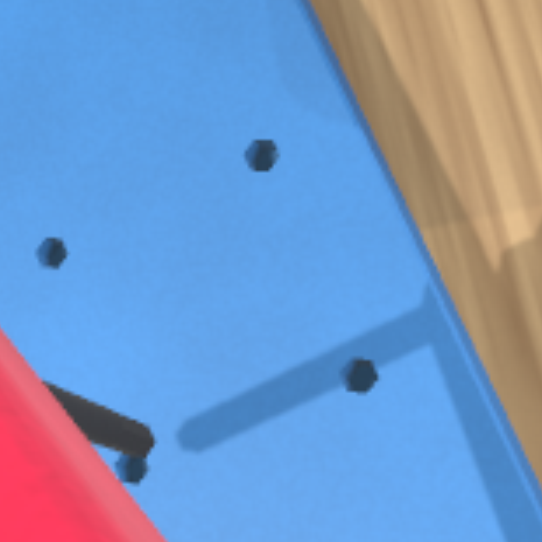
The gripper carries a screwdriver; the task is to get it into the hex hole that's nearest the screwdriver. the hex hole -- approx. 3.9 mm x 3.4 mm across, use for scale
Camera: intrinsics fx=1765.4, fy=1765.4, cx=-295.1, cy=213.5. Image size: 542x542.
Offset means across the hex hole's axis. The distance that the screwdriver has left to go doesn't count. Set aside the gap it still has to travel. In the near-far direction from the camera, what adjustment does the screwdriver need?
Move it farther from the camera.

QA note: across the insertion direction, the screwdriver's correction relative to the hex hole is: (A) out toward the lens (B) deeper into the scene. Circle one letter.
B

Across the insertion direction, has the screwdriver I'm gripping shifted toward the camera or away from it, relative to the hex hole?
It has shifted toward the camera.

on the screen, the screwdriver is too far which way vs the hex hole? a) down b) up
b

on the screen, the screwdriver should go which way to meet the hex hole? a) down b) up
a
